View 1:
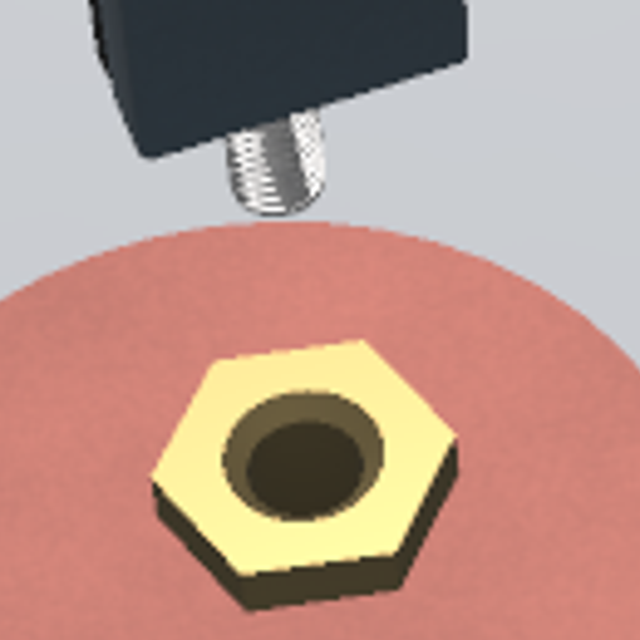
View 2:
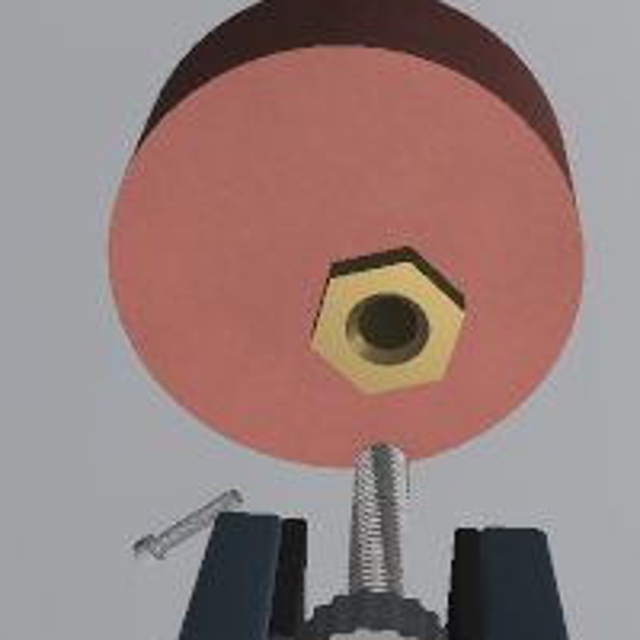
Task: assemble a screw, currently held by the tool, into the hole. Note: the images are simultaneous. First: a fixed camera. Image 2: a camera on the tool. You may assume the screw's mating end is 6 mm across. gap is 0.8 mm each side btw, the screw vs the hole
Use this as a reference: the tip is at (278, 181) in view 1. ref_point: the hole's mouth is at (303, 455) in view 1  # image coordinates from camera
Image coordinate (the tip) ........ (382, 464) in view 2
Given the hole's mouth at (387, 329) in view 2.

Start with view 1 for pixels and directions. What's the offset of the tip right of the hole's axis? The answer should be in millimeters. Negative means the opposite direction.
0.5
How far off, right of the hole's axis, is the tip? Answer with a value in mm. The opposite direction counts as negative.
0.5
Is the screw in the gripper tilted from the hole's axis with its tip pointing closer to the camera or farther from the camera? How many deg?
0°
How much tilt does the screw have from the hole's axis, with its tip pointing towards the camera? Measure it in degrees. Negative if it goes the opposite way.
0
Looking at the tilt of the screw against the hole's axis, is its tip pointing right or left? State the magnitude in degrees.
0°
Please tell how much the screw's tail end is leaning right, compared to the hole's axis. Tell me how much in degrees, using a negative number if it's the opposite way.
0
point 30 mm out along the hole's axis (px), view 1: (267, 165)
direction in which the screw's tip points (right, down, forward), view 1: [-0.01, 0.65, 0.76]
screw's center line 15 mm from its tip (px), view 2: (378, 550)
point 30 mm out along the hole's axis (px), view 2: (381, 471)
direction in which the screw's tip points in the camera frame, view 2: [0.04, -0.54, 0.84]
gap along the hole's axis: 28.0 mm
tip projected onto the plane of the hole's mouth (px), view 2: (387, 333)
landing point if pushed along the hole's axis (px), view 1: (311, 451)
